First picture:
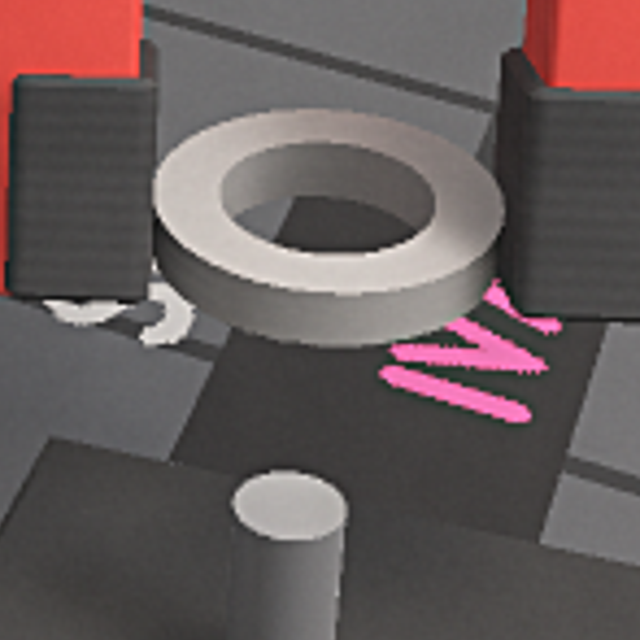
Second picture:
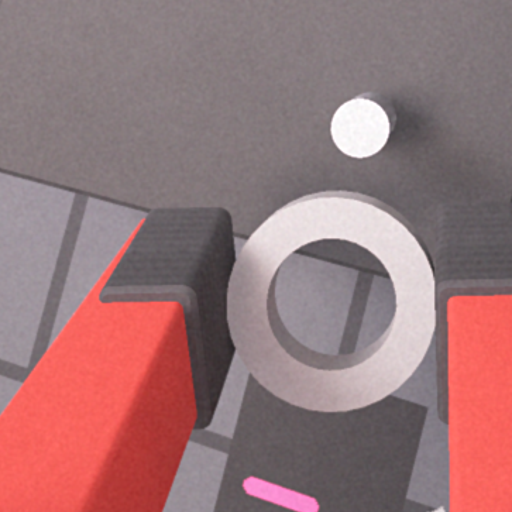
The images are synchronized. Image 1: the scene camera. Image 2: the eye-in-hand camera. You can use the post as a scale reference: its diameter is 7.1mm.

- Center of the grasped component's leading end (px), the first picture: [322, 252]
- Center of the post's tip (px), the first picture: [289, 505]
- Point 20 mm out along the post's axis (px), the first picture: [310, 247]
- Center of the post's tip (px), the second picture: [360, 128]
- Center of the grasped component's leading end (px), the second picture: [337, 291]
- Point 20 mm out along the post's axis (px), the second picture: [339, 149]
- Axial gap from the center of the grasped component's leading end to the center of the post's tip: 8.1 mm
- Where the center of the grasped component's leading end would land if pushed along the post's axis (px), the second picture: [345, 272]
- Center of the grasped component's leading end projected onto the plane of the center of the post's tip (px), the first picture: [313, 349]
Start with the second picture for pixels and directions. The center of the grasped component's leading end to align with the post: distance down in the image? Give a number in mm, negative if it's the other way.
-17.6
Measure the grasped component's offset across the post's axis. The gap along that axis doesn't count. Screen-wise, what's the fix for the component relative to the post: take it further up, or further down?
Take it further up on the screen.
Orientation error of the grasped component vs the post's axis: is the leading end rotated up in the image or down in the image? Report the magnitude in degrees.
0°
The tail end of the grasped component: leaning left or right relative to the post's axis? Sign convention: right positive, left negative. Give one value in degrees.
0
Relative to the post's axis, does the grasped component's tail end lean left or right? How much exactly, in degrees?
0°
